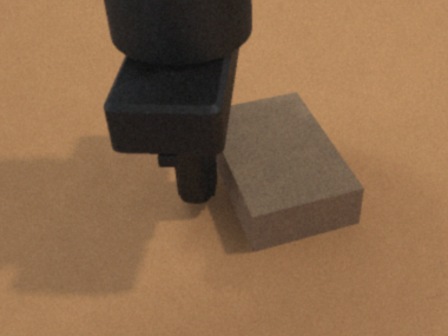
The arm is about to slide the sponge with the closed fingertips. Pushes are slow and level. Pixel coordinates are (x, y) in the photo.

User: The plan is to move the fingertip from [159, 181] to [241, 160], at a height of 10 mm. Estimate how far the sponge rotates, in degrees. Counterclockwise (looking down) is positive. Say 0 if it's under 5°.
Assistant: -17
